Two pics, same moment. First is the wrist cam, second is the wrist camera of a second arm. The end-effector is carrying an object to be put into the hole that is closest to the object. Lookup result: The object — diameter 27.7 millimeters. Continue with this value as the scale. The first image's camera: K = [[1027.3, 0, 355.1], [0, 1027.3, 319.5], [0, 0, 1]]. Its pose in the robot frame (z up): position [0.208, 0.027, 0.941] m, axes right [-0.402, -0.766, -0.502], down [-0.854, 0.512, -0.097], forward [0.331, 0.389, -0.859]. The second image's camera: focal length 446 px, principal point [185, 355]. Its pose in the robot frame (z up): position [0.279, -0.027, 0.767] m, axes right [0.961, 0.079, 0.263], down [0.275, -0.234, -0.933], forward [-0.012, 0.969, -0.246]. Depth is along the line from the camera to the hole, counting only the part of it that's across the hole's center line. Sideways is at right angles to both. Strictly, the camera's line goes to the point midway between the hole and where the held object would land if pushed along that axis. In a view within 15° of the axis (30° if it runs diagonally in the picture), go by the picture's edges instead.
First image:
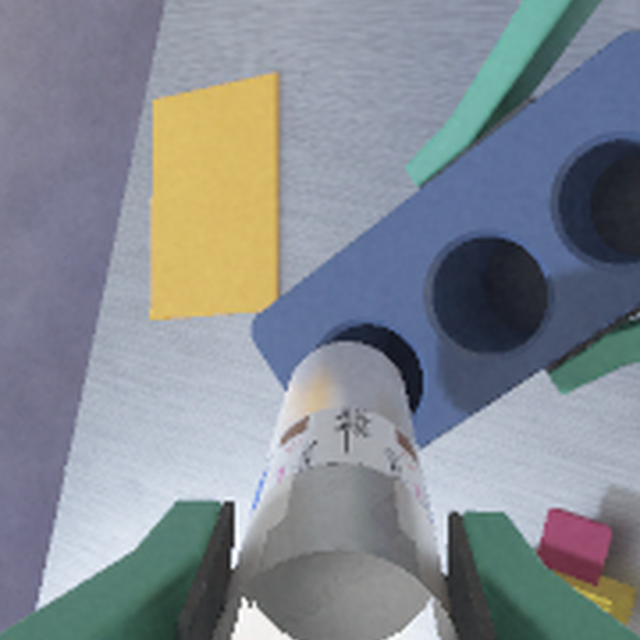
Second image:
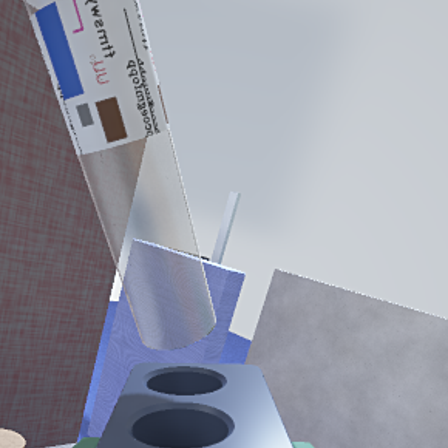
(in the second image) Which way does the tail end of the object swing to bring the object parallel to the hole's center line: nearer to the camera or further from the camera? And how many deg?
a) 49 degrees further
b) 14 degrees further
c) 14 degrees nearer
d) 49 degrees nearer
b
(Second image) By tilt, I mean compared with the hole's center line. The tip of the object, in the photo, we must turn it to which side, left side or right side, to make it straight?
left
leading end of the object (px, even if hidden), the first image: [346, 399]
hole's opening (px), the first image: [367, 381]
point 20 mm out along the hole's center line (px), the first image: [338, 393]
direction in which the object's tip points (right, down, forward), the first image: [0.00, -0.15, 0.99]
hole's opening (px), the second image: [184, 379]
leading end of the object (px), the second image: [179, 331]
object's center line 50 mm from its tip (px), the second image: [137, 190]
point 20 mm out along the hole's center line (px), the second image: [184, 327]
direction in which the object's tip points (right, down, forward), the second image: [0.25, 0.83, 0.50]
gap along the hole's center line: 18 mm
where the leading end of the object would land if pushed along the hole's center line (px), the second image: [178, 379]
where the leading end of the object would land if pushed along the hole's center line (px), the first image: [372, 387]
